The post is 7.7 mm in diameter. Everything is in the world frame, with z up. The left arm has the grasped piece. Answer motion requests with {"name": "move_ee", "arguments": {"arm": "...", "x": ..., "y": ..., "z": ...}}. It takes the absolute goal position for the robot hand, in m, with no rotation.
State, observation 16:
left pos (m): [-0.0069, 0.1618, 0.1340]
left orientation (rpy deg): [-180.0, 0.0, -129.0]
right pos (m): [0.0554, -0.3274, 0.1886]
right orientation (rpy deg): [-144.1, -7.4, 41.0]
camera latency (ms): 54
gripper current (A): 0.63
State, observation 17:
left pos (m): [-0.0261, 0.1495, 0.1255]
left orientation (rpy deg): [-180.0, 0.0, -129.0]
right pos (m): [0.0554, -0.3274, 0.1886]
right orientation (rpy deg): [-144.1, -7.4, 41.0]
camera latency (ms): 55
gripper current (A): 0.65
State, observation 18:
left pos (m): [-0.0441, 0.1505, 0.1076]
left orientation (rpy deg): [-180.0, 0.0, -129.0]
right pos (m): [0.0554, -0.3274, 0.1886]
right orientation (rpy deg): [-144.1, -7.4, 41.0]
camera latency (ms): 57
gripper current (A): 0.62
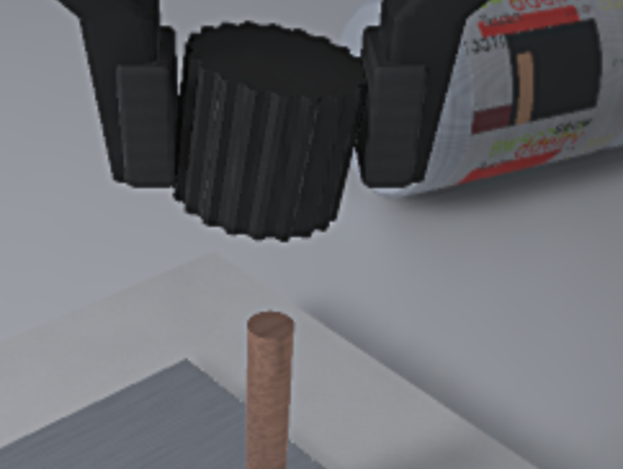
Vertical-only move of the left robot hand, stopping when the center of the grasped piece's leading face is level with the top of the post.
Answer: {"name": "move_ee", "arguments": {"arm": "left", "x": -0.0441, "y": 0.1505, "z": 0.0793}}

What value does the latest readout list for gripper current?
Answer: 0.62 A
